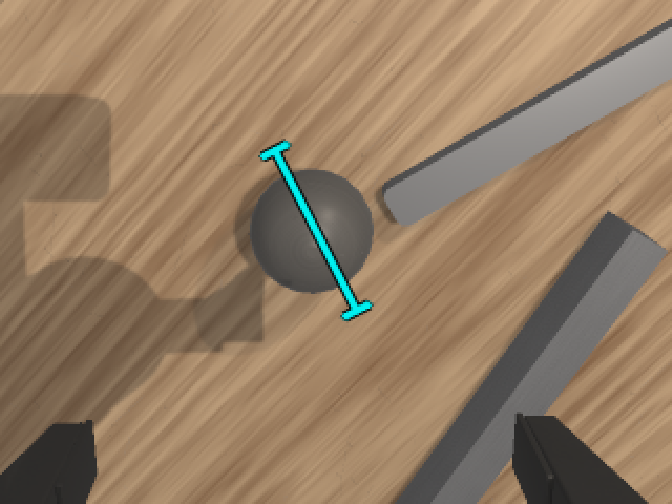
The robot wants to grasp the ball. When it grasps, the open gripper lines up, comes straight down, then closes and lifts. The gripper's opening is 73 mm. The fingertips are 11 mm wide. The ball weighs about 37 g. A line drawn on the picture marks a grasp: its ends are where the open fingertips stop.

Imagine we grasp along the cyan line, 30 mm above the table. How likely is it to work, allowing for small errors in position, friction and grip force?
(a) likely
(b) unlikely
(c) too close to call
a
